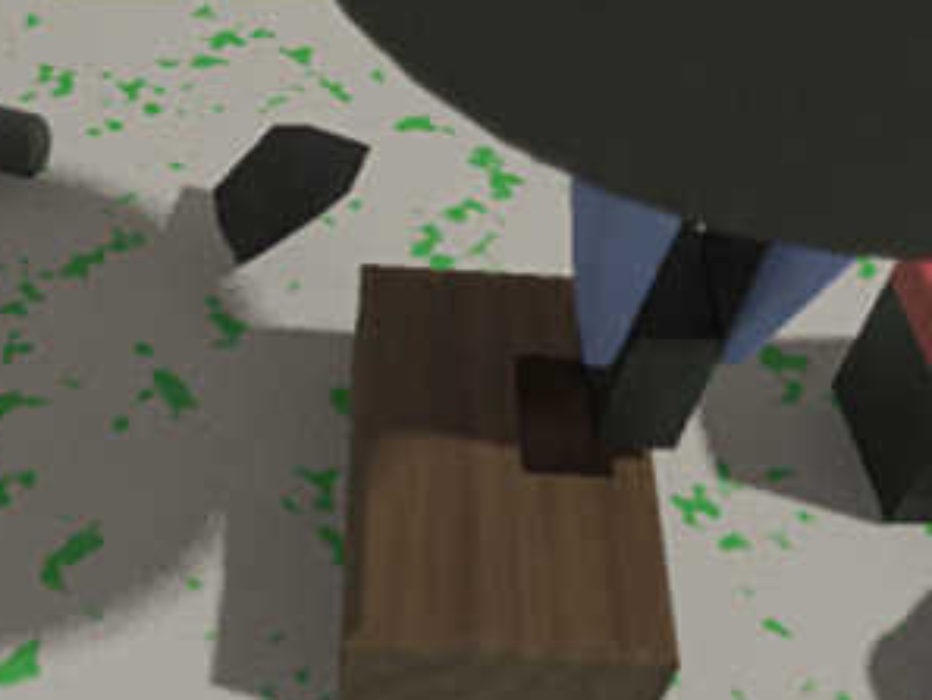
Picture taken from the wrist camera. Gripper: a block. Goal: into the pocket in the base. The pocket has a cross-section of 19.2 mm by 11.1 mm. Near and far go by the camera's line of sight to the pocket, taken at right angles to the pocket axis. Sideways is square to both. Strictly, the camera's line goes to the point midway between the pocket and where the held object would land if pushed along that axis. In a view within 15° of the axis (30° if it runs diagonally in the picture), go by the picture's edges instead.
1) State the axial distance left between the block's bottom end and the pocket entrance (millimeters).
2.8 mm
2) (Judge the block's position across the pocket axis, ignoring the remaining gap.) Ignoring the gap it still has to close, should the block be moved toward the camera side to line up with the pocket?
Yes
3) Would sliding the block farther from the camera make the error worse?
Yes
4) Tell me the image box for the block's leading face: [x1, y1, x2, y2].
[582, 336, 668, 449]
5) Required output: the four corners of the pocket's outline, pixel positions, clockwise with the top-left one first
(513, 353), (601, 358), (614, 478), (520, 472)
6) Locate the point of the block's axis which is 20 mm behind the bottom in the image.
(663, 282)
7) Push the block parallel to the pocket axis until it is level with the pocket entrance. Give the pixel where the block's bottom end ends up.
(618, 406)
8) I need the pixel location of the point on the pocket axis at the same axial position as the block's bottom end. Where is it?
(567, 398)
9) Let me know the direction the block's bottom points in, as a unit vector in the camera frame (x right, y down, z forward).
[0.00, 0.48, 0.88]
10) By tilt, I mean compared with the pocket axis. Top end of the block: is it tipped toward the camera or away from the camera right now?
toward
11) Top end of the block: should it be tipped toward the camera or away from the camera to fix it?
away
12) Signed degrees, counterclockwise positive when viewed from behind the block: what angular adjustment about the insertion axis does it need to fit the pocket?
-3.1
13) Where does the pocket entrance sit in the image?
(562, 413)
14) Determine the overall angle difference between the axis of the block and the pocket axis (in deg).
6.8°
